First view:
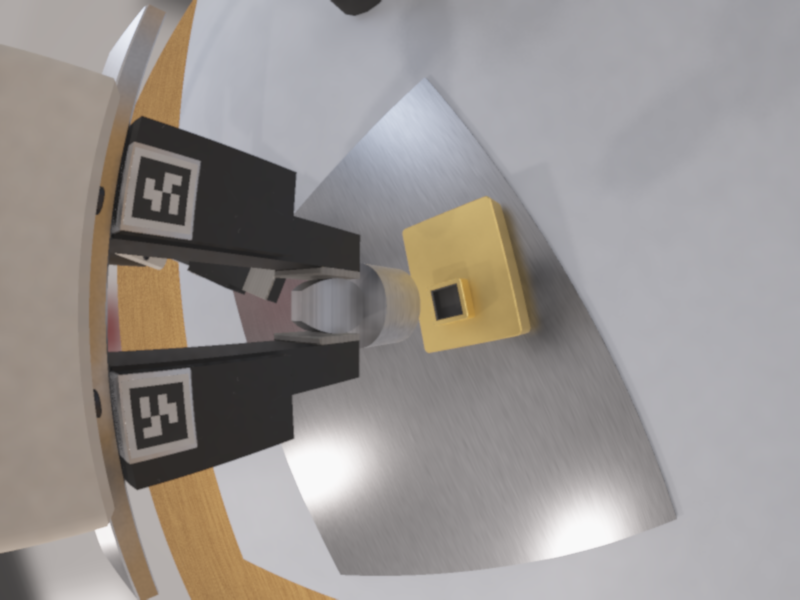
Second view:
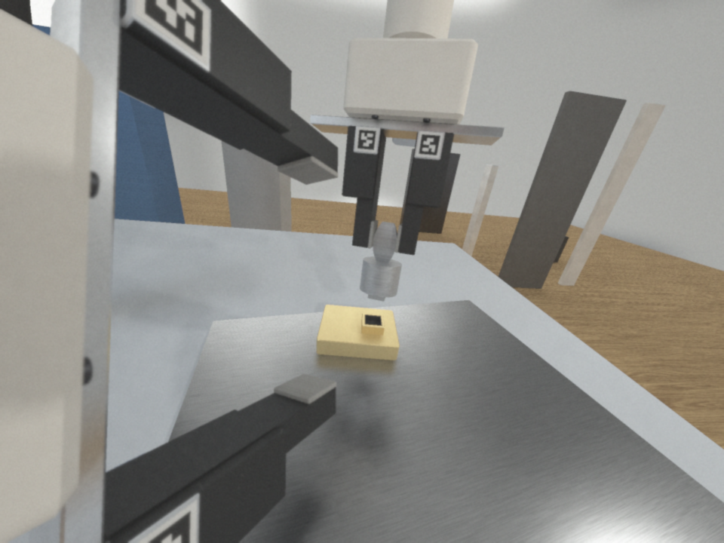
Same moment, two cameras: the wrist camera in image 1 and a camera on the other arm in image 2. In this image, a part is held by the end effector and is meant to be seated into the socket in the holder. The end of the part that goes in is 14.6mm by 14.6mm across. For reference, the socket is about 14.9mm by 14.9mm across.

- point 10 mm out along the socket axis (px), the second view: [374, 311]
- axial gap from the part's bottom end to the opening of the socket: 30 mm
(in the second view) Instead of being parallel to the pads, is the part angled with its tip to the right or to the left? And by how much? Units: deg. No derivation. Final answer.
left, 0.5 degrees
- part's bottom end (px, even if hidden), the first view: [401, 305]
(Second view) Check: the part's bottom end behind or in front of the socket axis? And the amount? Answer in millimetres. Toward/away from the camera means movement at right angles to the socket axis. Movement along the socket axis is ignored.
in front, 7 mm
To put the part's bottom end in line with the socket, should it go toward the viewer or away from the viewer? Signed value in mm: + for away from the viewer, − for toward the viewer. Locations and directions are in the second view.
+7
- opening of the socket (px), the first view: [446, 302]
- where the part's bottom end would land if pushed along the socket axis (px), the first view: [434, 304]
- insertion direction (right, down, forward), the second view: [-0.10, 0.90, 0.41]
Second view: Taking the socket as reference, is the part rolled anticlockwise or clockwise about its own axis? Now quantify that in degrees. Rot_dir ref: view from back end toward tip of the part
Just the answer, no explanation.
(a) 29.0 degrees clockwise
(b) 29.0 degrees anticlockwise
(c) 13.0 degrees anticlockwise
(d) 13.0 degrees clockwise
d
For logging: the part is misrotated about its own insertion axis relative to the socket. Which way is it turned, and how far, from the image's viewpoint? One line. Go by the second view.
clockwise 13.0 degrees
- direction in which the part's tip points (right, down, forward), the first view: [0.52, 0.02, 0.85]
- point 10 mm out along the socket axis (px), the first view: [436, 302]
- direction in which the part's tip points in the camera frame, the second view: [-0.12, 0.94, 0.32]
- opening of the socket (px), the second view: [373, 320]
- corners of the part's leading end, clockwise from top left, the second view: [371, 292], [385, 295], [383, 301], [368, 298]
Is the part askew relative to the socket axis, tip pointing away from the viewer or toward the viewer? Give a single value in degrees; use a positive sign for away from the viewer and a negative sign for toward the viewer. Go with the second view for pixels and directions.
-5.9
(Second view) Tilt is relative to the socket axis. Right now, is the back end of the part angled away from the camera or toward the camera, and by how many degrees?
Away from the camera, 5.9 degrees
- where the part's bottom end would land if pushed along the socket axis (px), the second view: [373, 324]
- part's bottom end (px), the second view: [377, 296]
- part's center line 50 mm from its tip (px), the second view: [385, 241]
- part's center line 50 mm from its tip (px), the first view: [328, 305]
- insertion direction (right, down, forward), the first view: [0.61, 0.01, 0.80]
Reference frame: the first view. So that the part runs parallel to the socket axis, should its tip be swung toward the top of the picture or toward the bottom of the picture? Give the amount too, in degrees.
up, 0.4 degrees
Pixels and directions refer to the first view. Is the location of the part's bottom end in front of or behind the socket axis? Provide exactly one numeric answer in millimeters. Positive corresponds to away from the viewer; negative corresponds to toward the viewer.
+7
